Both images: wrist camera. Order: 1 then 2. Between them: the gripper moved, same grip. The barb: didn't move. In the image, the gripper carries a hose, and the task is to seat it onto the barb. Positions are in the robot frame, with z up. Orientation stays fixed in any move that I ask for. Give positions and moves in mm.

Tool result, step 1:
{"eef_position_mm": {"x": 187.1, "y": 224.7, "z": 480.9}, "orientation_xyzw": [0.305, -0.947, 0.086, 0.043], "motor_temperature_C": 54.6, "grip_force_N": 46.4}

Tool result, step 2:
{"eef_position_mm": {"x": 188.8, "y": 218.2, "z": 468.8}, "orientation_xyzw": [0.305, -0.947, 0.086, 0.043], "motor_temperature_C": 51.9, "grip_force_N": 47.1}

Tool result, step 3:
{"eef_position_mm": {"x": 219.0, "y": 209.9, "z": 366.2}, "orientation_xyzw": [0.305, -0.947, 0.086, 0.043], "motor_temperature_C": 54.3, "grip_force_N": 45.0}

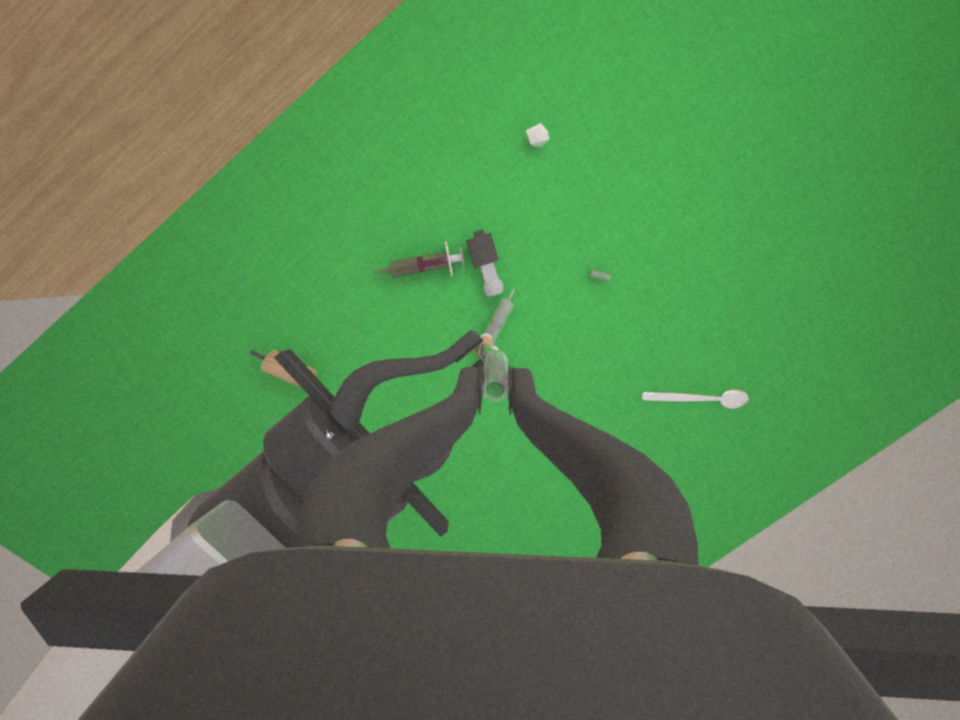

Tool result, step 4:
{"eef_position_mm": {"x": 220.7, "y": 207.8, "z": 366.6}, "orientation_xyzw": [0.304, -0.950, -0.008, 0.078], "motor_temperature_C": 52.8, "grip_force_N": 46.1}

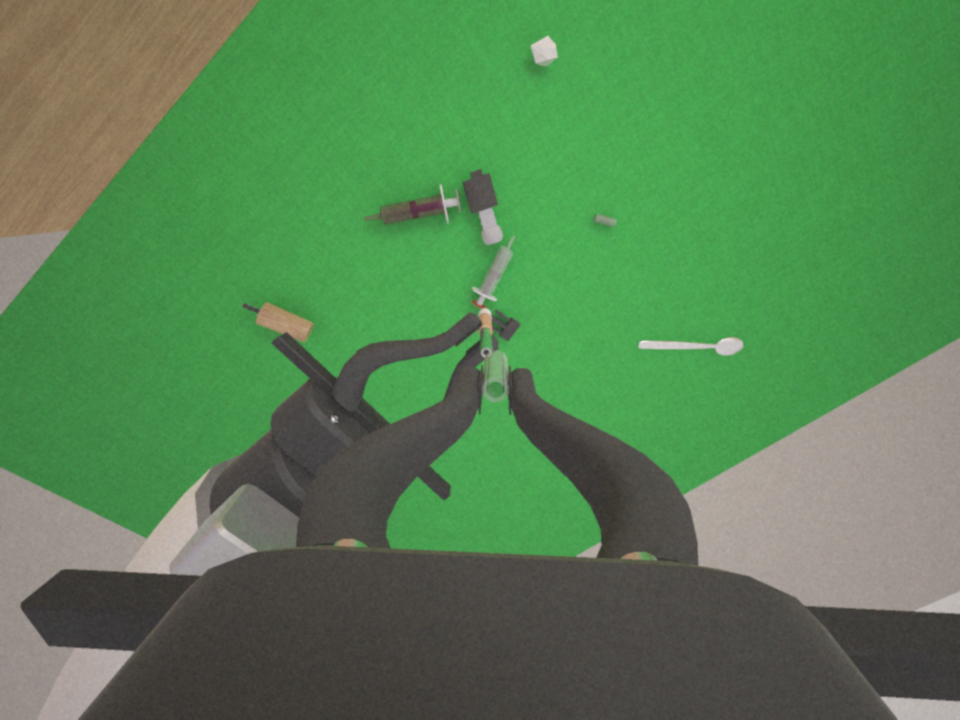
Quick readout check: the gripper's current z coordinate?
366.6 mm
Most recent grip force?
46.1 N
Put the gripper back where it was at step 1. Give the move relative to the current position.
{"x": -33.6, "y": 16.9, "z": 114.3}
